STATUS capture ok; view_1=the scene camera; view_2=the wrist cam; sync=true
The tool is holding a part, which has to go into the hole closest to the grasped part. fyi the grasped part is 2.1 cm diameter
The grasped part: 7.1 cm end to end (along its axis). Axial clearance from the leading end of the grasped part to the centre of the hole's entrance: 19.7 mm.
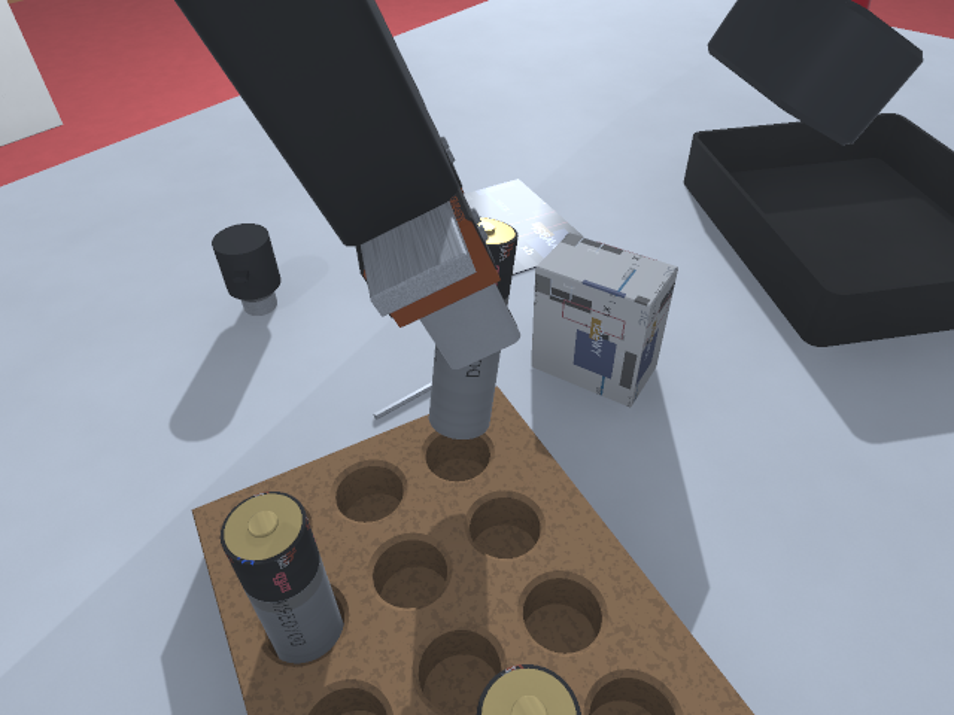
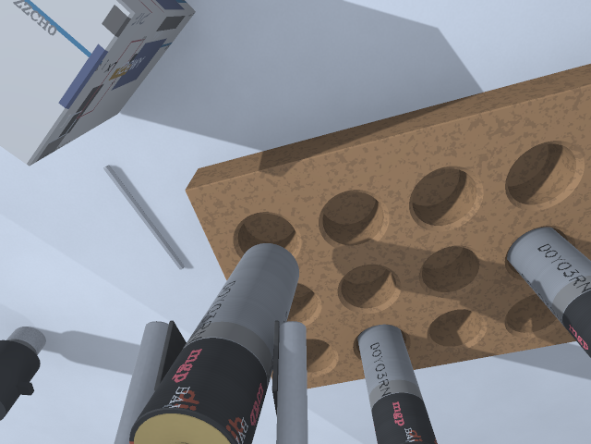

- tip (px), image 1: x=459, y=420
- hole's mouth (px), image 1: x=457, y=452
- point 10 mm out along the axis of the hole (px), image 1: x=456, y=434
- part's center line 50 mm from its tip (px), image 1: x=474, y=291
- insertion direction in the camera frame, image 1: [0.02, 0.72, 0.69]
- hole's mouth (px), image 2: x=267, y=242
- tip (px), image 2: x=269, y=270
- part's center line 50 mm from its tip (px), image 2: x=222, y=373
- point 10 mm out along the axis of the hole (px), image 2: x=265, y=256
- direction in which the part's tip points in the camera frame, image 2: [0.14, -0.34, 0.93]
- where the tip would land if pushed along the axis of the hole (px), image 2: x=272, y=240
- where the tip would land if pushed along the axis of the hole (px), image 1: x=461, y=456
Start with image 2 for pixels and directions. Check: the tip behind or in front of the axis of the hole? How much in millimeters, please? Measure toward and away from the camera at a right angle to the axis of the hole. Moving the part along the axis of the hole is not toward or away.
in front, 1 mm
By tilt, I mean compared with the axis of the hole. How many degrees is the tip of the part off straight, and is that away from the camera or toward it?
9°, away from the camera
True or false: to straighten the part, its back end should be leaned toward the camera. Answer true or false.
false
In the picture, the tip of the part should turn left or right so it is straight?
left
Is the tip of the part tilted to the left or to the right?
The tip is tilted to the right.
